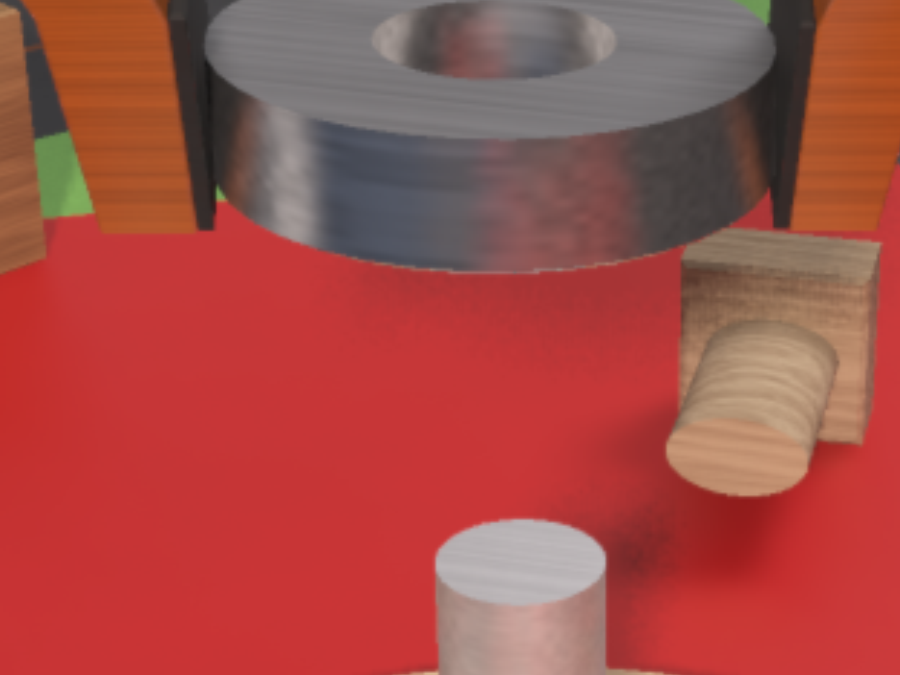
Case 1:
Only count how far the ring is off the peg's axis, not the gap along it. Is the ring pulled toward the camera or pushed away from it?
pulled
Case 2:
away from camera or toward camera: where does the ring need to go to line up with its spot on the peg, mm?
away from camera, 2 mm
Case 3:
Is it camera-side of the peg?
Yes.
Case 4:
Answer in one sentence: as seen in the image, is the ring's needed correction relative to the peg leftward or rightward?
Its needed correction is rightward.
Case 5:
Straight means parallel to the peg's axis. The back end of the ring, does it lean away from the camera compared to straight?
Yes
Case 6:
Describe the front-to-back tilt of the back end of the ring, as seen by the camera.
Leaning away from the camera
